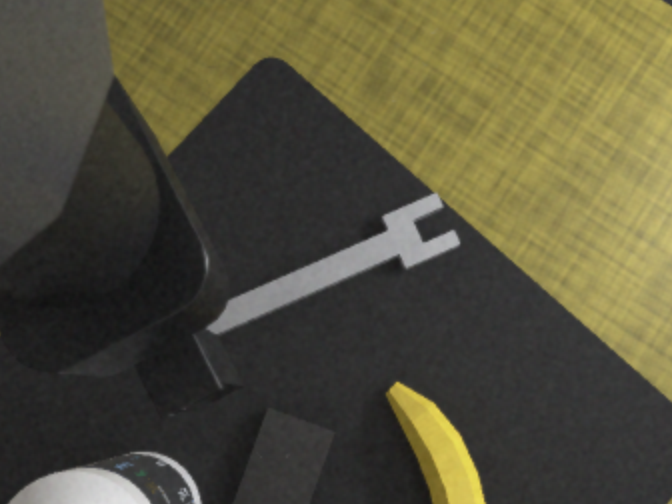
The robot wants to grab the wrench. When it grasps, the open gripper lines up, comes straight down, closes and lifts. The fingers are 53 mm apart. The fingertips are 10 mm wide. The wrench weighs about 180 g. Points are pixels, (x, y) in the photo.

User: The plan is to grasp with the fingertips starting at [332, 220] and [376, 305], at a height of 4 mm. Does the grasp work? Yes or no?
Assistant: Yes
